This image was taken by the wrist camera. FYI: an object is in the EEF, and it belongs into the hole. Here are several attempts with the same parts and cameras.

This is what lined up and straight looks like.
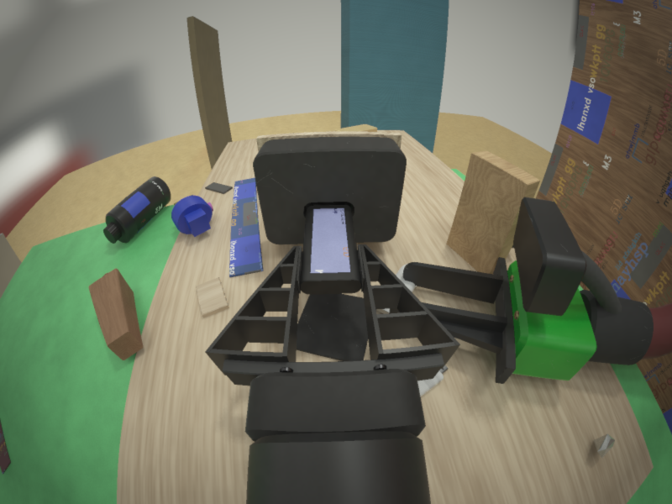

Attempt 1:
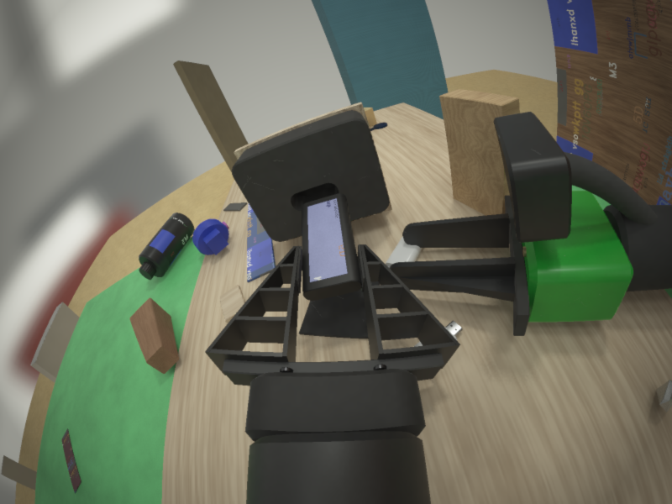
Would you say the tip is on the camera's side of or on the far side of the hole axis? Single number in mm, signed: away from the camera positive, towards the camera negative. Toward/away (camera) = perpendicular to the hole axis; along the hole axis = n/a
-1.2

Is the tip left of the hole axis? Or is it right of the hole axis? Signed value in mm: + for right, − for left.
6.9

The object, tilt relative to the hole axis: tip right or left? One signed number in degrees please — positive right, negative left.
-4
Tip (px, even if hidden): [324, 203]
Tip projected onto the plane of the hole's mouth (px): [324, 196]

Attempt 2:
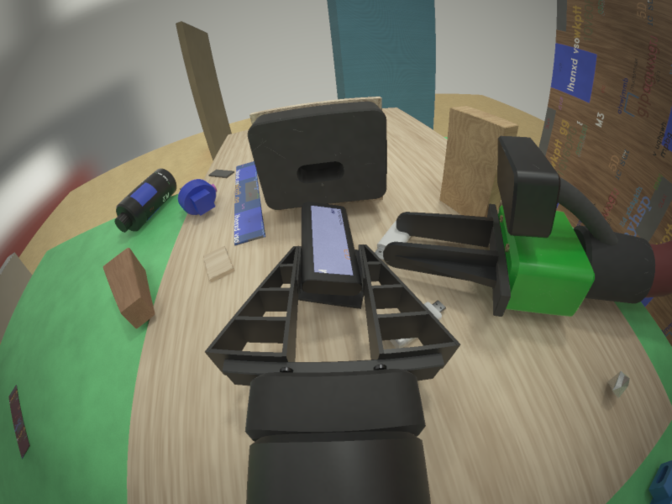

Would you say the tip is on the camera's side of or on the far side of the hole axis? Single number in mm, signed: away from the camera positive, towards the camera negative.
14.7

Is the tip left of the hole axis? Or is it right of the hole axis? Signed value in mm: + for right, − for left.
1.5

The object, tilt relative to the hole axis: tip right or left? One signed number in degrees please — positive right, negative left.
-2
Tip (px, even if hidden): [323, 210]
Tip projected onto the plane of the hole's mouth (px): [323, 189]

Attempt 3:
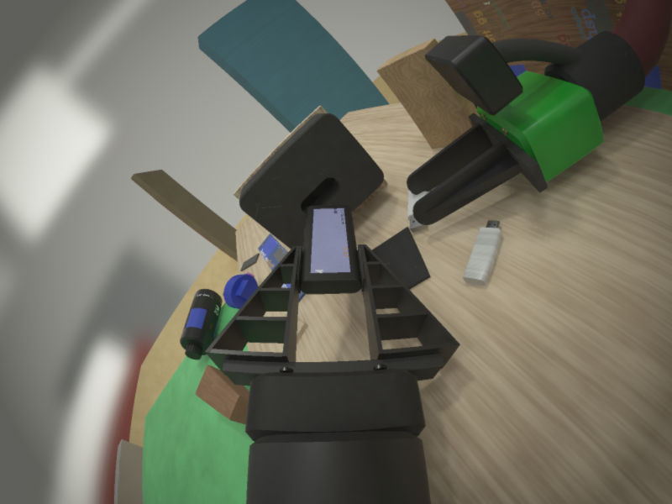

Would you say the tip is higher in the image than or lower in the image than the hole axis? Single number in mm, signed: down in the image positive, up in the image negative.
3.4

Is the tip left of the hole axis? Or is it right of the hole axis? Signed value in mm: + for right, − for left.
0.2

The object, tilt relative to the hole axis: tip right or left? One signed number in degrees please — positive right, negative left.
14
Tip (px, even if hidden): [328, 211]
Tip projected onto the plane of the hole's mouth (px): [320, 200]

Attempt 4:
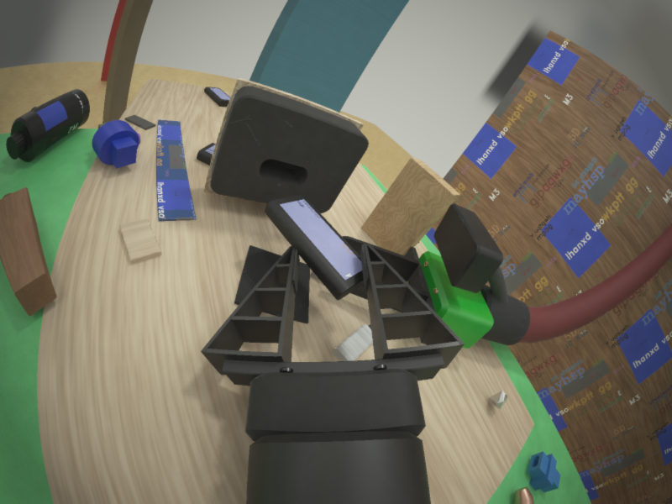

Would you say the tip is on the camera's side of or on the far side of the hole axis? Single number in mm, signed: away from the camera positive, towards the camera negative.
3.9

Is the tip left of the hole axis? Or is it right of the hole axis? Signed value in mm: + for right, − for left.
-4.8

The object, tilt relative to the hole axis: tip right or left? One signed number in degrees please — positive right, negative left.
-22
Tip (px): [284, 203]
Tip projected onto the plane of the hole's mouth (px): [278, 178]

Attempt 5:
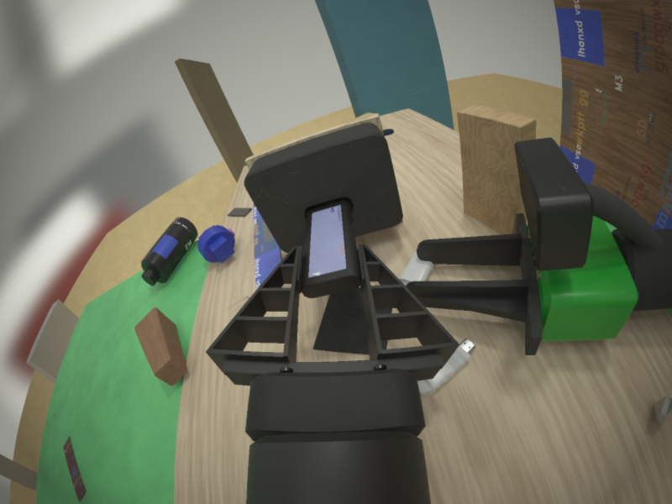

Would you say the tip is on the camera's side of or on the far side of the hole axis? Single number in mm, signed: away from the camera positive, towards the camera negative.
-0.9

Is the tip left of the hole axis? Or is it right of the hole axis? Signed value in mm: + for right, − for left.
0.1

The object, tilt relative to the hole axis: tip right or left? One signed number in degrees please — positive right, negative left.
0
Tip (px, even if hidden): [328, 211]
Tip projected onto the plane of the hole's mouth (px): [328, 209]

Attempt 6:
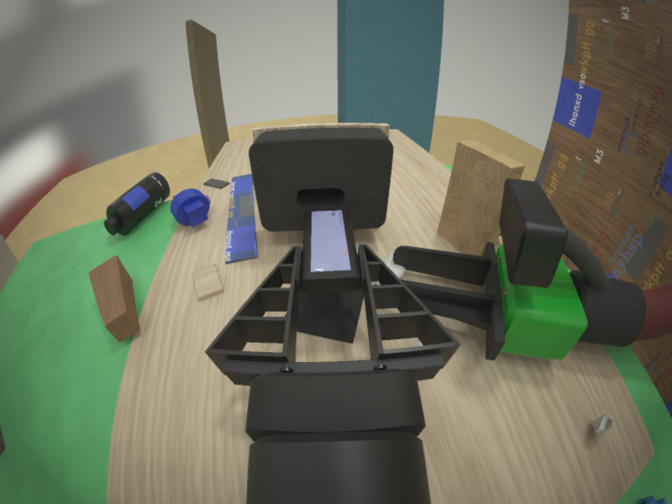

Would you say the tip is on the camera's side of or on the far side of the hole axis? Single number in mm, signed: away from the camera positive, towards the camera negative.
5.8

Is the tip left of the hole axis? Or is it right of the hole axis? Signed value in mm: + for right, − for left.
4.3

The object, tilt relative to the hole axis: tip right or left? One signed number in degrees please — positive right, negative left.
-1
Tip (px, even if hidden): [326, 214]
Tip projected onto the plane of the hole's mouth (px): [326, 204]

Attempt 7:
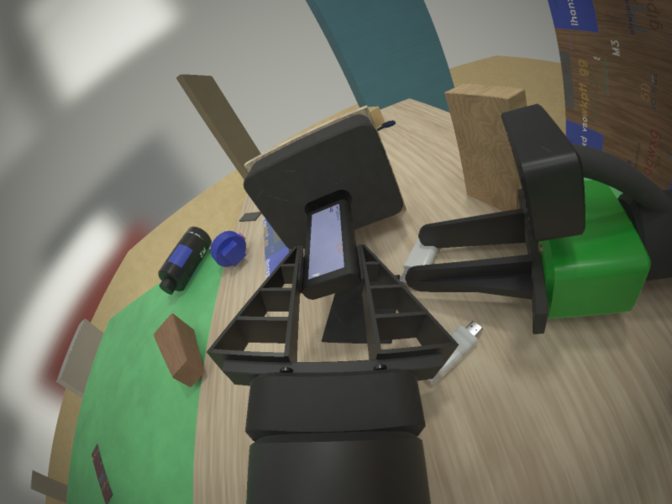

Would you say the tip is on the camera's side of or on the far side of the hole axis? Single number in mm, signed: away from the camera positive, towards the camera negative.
1.1

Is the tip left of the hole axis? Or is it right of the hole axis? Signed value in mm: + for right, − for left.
0.5

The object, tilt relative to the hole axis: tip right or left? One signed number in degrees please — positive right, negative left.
0
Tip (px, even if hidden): [328, 211]
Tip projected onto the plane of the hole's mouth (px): [328, 206]
